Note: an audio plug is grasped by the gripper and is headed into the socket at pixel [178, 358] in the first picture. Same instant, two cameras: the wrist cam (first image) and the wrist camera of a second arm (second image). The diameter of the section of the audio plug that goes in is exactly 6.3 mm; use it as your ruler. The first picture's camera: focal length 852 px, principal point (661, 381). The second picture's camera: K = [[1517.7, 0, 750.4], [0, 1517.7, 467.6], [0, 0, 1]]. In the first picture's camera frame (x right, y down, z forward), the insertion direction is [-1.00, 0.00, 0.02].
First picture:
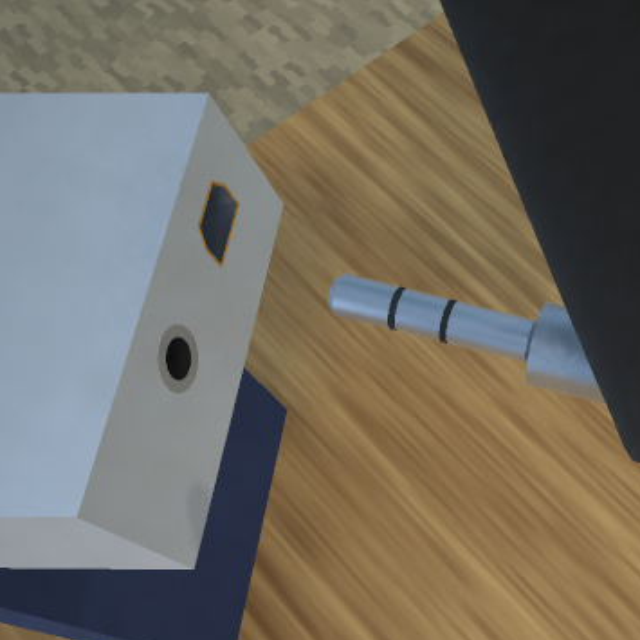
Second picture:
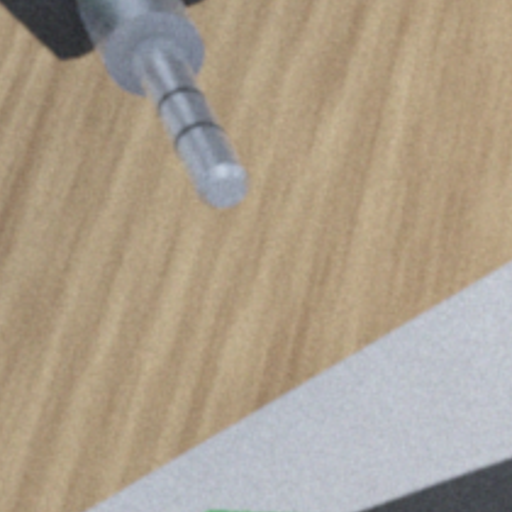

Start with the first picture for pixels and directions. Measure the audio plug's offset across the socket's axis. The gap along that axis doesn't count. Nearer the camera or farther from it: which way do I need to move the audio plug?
Farther from it.
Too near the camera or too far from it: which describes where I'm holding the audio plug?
Too near the camera.
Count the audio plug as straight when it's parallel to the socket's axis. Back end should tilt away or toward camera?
toward
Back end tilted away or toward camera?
away
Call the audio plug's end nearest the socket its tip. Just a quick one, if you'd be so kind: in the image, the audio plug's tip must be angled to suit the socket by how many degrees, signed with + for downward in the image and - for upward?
+14°
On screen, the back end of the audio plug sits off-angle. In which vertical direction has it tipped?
Down
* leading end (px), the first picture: (335, 293)
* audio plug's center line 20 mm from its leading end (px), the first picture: (469, 326)
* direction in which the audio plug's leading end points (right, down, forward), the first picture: [-0.97, -0.24, -0.03]
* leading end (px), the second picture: (226, 191)
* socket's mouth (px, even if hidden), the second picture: (409, 386)
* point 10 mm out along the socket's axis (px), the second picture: (362, 332)
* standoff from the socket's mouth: 28.2 mm
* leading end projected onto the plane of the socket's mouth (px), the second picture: (359, 346)
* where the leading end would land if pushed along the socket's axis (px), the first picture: (142, 292)
